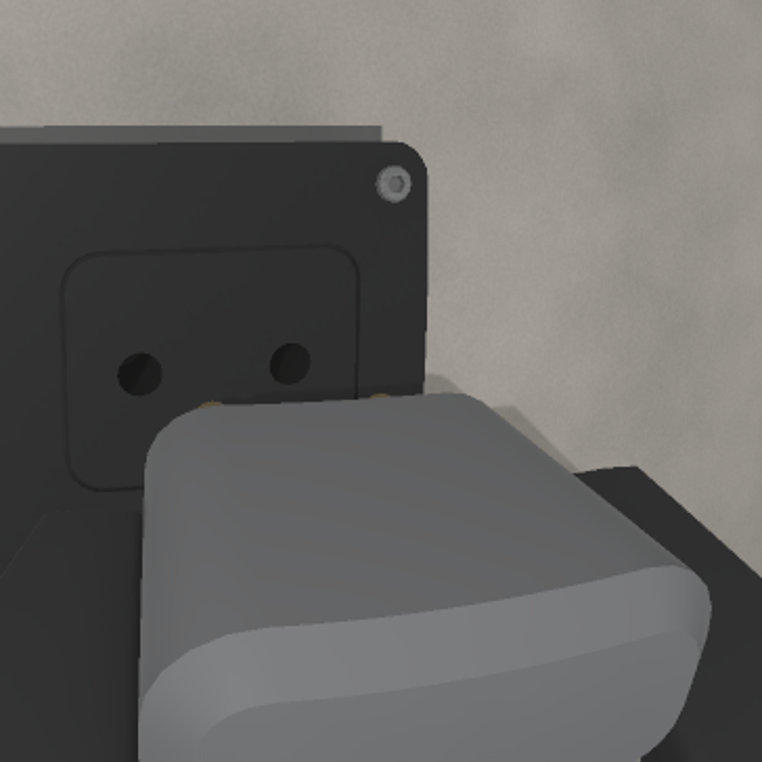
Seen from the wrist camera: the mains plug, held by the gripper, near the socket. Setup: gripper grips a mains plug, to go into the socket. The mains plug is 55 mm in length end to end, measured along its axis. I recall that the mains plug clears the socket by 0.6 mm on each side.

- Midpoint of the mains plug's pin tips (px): (296, 415)
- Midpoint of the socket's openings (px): (216, 369)
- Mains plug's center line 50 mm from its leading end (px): (441, 696)
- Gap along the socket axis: 11.1 mm
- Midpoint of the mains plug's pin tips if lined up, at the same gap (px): (242, 394)
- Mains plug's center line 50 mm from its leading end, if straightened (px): (576, 640)
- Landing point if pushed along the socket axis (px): (266, 389)
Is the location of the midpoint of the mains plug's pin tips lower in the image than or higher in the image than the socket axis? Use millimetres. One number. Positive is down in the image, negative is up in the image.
3.0
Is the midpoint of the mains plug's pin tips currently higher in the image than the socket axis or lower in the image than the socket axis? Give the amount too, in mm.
Lower, 3.0 mm
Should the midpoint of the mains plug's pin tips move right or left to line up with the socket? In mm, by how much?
Left, 6.4 mm
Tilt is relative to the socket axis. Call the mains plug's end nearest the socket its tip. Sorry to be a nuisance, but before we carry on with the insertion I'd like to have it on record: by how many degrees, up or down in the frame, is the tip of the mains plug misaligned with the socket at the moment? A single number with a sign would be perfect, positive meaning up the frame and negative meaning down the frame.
+2°
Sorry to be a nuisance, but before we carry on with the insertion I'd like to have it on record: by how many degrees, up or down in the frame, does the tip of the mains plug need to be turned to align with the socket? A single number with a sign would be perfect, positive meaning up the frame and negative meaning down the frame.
-2°
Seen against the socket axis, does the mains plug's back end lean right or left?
Left
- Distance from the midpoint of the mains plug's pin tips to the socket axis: 7.1 mm
